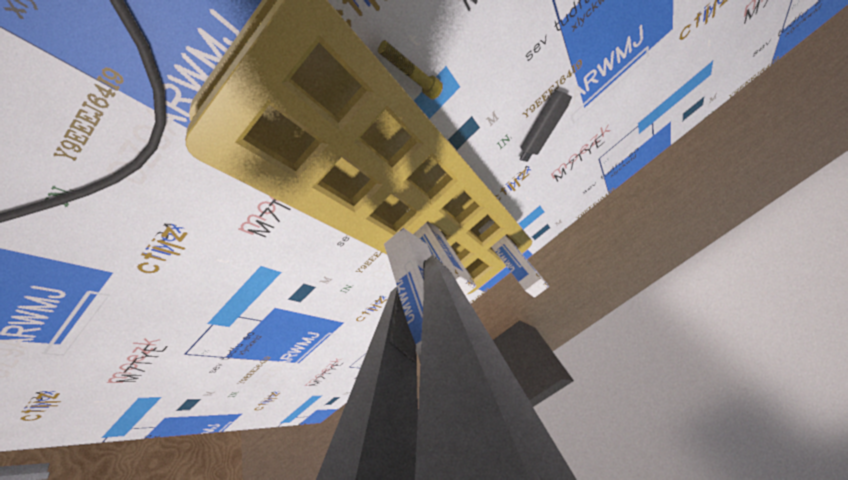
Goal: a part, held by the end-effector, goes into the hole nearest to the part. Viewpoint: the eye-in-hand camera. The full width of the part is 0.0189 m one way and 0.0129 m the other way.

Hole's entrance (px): [395, 216]
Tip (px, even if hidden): [405, 243]
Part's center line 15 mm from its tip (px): [413, 265]
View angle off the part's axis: 48°
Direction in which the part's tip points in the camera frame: [-0.29, -0.70, 0.65]
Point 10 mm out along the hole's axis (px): [401, 228]
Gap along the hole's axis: 20.6 mm
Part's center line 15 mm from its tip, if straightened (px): [417, 264]
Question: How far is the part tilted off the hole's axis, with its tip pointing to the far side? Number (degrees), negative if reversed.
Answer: 2
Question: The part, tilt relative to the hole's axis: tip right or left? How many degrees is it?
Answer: 6° right
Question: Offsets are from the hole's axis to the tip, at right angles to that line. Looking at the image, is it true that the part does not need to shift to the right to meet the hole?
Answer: No
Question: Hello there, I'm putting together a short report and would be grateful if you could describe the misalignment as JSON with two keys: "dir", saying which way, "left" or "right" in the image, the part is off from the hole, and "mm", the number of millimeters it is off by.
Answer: {"dir": "left", "mm": 1.8}
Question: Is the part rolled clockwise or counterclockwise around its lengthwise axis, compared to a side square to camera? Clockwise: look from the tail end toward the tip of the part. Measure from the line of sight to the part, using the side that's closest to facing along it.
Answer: Counterclockwise
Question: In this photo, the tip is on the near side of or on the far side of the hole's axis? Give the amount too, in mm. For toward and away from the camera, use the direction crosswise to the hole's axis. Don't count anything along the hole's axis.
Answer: 0.6 mm to the near side
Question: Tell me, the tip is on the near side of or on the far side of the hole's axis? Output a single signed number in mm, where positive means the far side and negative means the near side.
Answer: -0.6
